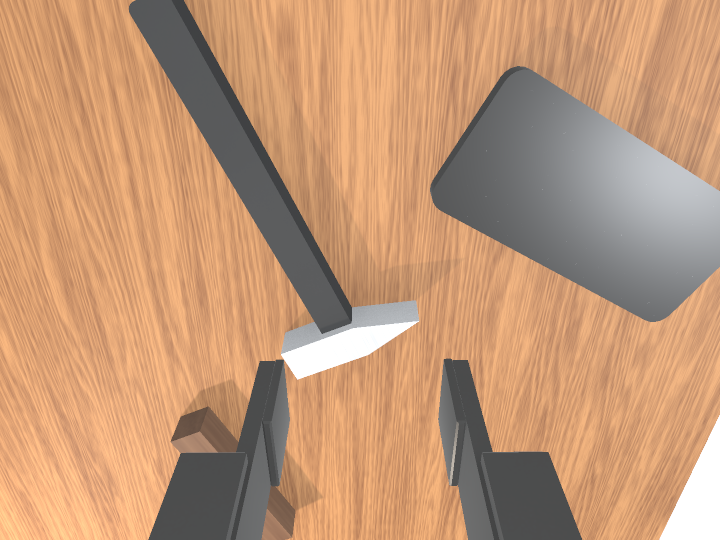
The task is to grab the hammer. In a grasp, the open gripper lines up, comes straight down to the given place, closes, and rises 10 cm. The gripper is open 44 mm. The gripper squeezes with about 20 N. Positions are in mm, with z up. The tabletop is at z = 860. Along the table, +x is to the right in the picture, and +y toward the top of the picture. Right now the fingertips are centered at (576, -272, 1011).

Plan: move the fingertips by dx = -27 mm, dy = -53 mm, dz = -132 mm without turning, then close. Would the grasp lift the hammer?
No.

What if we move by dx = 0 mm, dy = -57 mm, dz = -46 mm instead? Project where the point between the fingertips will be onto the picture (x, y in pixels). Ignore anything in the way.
(362, 416)

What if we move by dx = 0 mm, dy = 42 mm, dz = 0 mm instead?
(364, 260)

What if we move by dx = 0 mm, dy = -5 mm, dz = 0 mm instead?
(363, 402)

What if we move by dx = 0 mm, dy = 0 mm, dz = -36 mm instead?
(362, 317)

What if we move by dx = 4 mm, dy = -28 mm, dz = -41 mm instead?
(373, 369)

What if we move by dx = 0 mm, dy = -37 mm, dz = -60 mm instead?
(363, 356)

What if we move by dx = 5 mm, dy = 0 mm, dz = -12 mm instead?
(378, 362)

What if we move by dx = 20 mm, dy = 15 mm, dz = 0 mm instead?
(437, 349)
